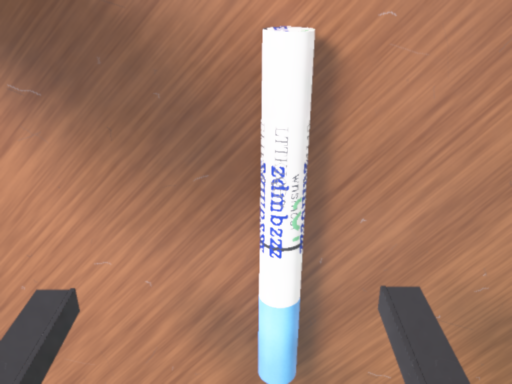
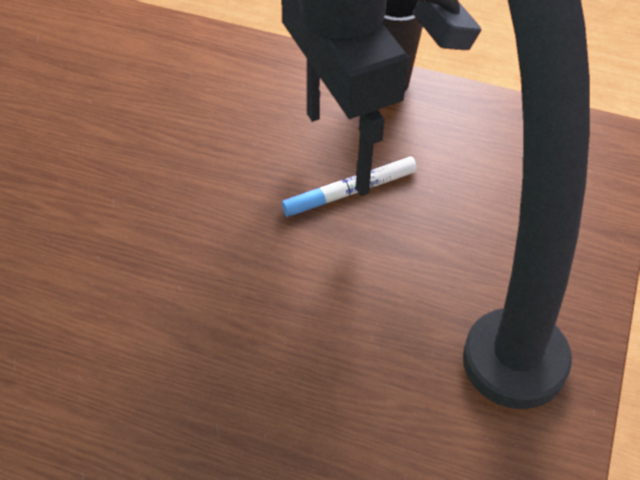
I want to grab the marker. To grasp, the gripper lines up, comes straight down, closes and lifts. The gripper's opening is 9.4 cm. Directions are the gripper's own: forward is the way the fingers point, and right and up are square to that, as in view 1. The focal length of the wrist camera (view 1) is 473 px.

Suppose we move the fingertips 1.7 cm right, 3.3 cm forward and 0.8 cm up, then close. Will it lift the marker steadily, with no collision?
Yes

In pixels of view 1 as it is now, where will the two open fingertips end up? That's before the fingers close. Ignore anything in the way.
[151, 224] and [406, 222]
